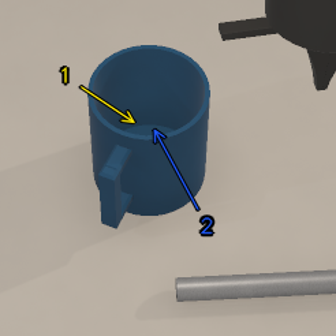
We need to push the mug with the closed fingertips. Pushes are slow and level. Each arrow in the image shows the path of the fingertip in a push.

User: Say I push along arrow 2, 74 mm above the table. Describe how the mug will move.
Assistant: It slides along with almost no turn.

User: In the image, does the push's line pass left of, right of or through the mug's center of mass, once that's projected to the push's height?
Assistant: Through it

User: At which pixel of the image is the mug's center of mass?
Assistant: (145, 143)

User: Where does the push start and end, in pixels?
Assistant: From (197, 209) to (154, 130)
